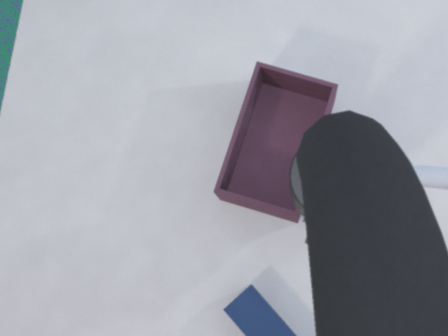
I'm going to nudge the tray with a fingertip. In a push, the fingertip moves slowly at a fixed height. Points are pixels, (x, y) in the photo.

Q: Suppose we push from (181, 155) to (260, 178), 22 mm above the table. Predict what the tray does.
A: It slides, and turns counterclockwise by about 20° (seen from above).
